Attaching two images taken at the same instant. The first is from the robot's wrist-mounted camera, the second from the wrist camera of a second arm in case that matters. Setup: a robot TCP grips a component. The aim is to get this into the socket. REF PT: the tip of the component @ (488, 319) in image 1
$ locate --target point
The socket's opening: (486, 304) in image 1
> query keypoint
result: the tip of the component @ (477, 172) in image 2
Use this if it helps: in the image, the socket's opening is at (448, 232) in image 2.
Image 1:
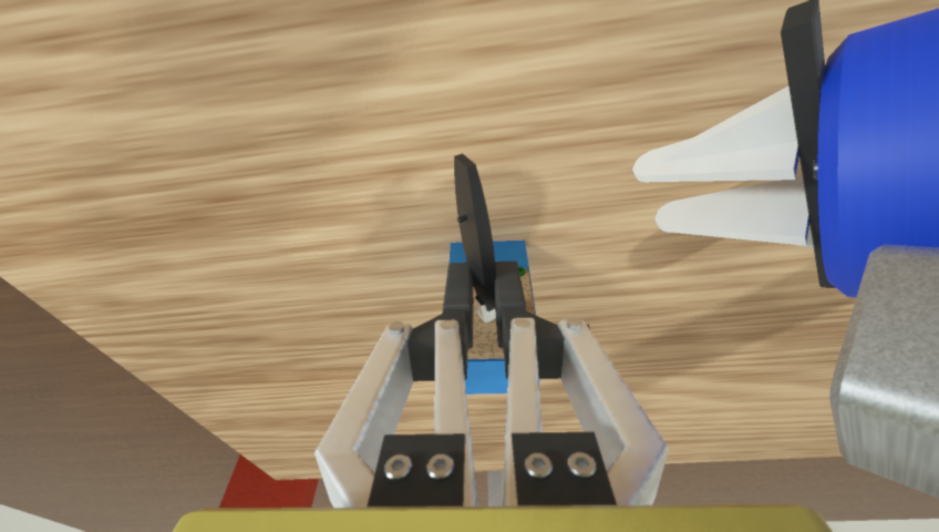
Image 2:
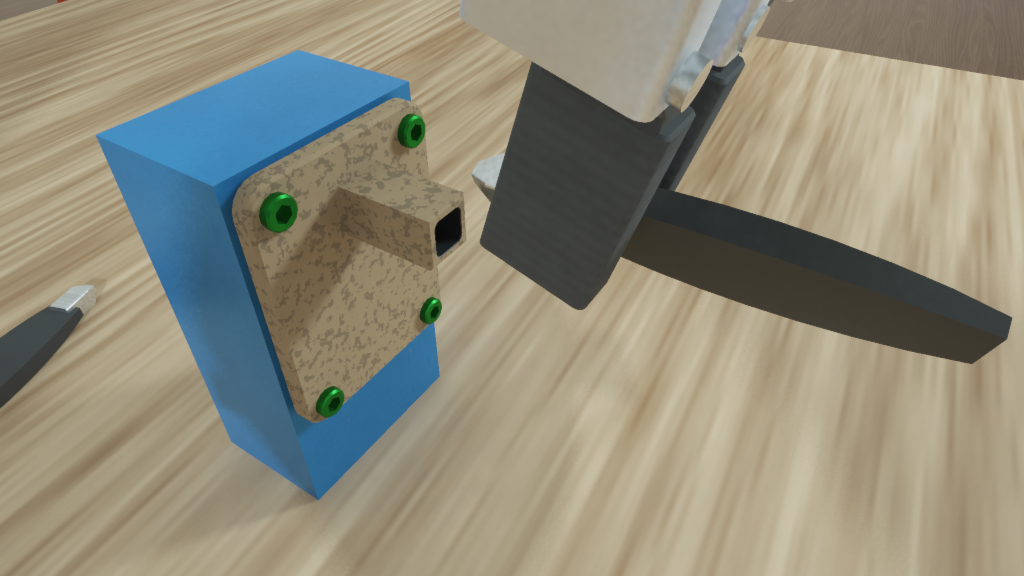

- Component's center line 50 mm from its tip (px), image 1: (473, 222)
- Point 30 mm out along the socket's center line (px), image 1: (485, 255)
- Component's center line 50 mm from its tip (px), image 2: (800, 278)
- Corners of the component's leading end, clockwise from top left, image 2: (479, 160), (482, 170), (475, 183), (471, 174)
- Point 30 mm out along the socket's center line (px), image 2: (600, 292)
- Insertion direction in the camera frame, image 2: [-0.84, -0.35, 0.42]
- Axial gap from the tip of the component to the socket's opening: 6.9 mm
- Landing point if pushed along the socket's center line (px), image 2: (442, 160)
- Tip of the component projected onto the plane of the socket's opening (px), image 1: (488, 329)

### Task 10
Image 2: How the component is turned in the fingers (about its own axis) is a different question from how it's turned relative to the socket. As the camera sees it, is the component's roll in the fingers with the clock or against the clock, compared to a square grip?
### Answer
against the clock

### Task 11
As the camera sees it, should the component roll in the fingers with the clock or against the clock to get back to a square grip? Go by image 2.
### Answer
with the clock

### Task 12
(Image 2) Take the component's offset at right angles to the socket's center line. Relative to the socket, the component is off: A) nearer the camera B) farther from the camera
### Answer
A

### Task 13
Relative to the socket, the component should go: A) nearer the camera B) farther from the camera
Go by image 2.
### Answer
B

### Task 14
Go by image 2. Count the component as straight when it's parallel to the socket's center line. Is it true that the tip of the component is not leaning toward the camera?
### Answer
No

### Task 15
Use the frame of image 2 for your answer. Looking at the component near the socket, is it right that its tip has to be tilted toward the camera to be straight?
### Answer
No

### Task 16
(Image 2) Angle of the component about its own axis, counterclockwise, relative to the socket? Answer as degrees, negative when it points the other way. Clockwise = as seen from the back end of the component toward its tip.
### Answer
26

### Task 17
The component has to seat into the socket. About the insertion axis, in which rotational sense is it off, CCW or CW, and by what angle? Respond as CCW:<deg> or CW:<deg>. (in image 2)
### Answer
CCW:26

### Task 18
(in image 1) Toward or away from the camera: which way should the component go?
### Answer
Away from the camera

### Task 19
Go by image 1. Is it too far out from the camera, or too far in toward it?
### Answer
Too far in toward the camera, 14.4 mm.

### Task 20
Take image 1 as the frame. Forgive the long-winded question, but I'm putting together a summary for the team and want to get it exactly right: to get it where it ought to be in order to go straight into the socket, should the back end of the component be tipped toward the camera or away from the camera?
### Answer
Toward

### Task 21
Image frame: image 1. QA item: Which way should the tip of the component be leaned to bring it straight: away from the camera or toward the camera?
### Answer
The tip should be leaned 3° away from the camera.

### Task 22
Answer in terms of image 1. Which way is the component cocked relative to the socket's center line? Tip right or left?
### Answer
Right

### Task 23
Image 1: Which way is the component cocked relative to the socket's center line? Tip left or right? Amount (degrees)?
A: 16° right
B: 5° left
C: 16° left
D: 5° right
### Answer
D

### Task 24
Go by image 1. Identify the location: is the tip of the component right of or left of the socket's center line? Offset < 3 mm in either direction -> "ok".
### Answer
ok
